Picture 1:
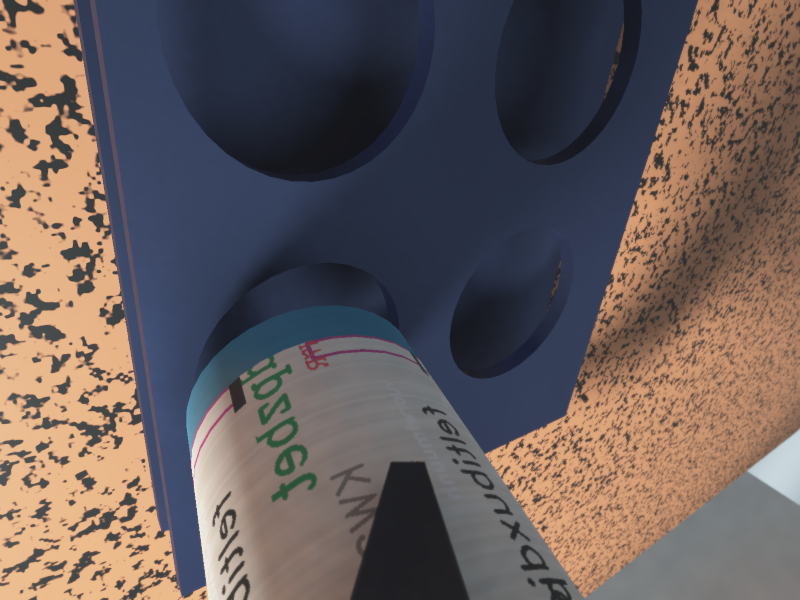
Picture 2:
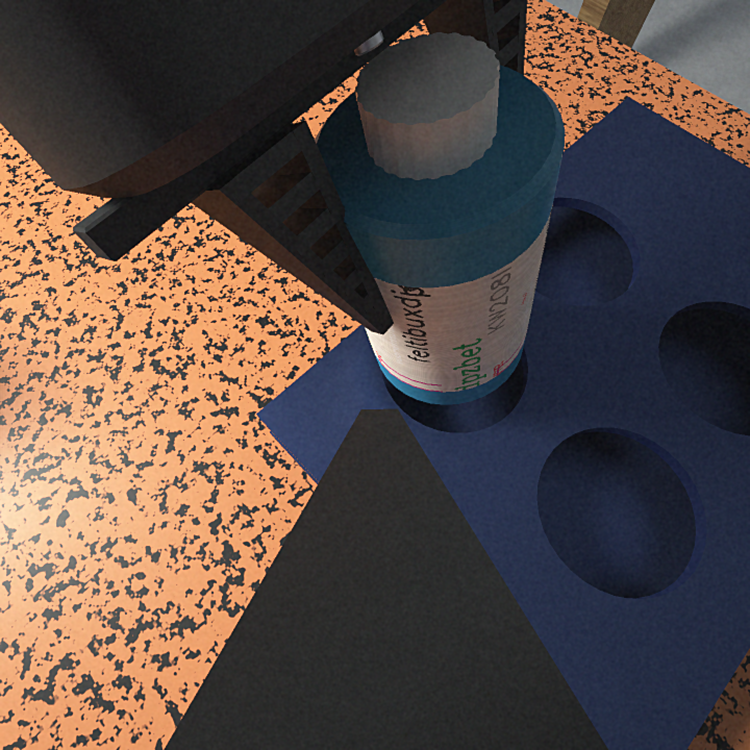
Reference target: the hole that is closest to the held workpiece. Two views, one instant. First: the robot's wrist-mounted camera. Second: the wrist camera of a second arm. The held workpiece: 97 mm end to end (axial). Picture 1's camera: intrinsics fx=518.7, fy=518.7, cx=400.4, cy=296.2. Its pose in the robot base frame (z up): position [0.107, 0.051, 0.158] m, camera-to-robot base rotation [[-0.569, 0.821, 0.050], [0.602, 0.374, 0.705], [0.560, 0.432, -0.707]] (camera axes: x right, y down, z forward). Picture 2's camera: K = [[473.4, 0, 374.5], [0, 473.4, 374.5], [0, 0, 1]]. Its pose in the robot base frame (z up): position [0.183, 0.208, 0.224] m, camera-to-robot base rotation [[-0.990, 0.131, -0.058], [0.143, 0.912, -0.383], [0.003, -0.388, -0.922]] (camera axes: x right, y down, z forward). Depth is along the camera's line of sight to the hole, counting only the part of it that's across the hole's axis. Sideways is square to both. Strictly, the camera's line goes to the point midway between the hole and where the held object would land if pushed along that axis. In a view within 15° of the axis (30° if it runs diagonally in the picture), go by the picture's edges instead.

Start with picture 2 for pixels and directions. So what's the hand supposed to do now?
Tilt the held workpiece's back end 11° to the right, pivoting on its leading end. Move the held workpiece 5.1 mm to the right and 2.3 mm nearer to the camera. Then push it straight in.
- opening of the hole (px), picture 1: (308, 364)
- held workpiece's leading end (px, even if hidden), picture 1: (307, 395)
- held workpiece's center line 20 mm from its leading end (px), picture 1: (332, 460)
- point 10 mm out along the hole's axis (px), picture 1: (325, 385)
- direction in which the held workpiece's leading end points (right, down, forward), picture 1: [-0.40, -0.53, 0.75]
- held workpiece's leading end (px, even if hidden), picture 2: (447, 339)
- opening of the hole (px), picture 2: (454, 361)
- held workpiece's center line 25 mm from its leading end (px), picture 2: (444, 299)
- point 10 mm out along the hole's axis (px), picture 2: (458, 350)
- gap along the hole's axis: 11.4 mm
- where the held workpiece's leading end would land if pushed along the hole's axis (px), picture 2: (443, 352)
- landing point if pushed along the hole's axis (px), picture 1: (287, 370)
